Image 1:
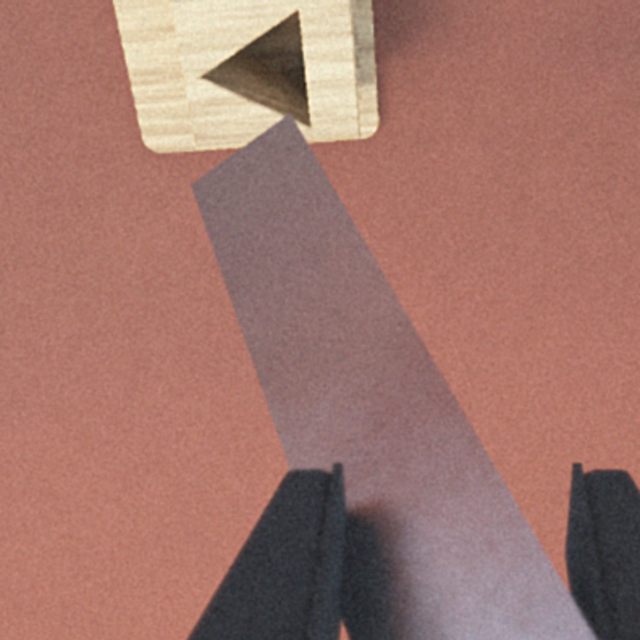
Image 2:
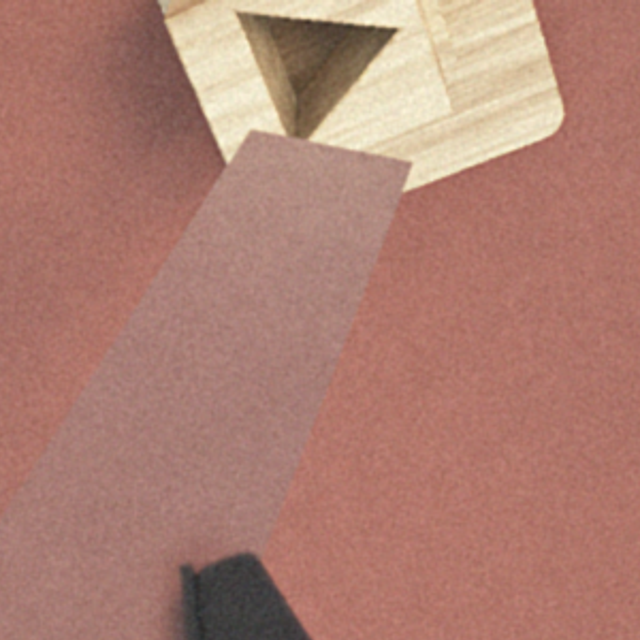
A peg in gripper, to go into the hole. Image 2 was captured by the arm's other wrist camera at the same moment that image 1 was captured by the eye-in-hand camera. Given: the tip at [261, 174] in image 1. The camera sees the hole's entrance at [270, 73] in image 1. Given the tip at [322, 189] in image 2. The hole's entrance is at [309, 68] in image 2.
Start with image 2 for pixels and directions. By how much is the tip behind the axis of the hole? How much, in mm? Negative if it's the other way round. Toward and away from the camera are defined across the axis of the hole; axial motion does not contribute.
-0.6
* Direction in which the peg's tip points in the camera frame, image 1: [-0.35, -0.59, 0.73]
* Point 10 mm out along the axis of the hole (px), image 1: [270, 94]
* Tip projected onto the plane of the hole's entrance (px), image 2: [320, 63]
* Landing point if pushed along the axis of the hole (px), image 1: [261, 74]
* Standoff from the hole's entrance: 40.3 mm
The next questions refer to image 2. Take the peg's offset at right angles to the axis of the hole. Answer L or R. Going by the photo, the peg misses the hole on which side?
R
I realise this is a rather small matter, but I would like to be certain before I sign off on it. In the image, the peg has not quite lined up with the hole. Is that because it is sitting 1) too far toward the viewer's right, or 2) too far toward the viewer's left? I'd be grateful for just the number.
1
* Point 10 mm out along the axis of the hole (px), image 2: [309, 95]
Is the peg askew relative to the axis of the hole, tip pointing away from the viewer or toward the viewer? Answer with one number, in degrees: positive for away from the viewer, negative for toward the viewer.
-1
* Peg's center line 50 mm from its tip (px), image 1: [365, 396]
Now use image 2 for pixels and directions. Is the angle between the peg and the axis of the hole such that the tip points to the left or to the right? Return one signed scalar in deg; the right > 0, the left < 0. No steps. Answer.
12
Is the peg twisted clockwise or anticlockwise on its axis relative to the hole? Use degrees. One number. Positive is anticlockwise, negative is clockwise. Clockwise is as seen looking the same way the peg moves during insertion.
-1
